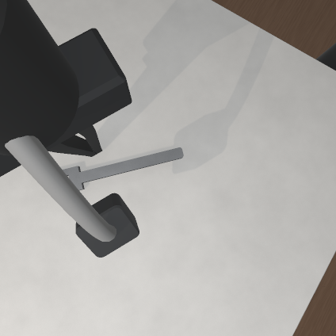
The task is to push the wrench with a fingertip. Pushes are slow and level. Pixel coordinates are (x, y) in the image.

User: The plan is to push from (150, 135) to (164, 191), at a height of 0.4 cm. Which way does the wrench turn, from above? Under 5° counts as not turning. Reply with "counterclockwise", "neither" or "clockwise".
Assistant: clockwise

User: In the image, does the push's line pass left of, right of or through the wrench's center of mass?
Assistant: Right of it

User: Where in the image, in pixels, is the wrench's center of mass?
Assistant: (114, 169)
